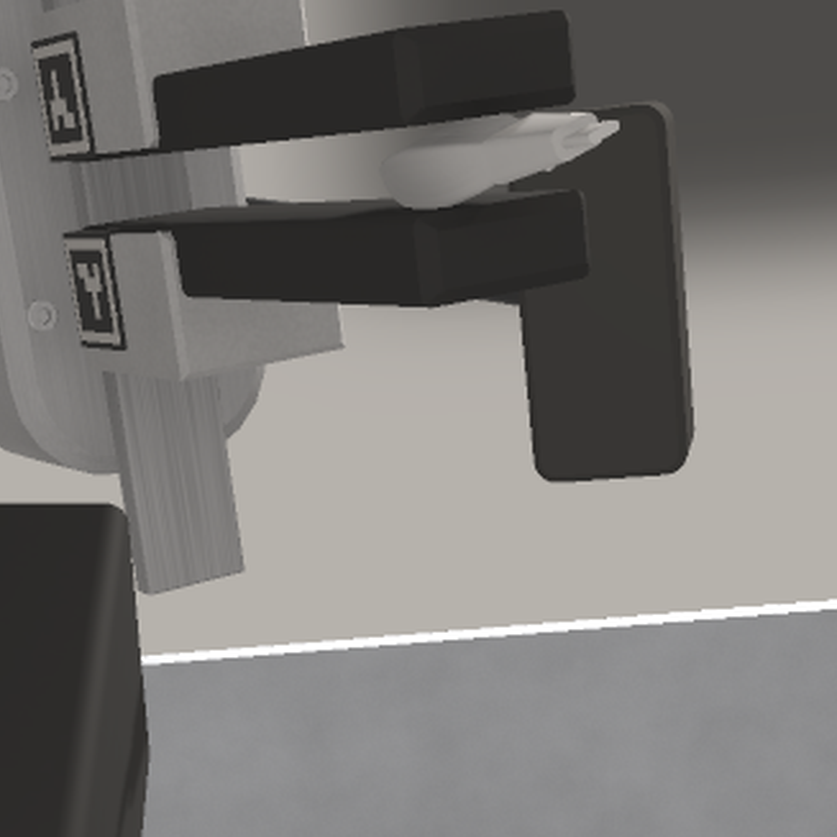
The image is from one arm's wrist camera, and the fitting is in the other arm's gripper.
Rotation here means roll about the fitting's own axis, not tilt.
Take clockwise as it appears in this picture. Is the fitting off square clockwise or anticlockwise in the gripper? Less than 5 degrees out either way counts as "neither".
Anticlockwise
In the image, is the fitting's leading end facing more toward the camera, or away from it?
Toward
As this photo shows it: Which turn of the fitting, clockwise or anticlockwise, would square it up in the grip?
Clockwise
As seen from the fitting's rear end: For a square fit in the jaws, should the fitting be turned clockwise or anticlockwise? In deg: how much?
Anticlockwise, 18 degrees
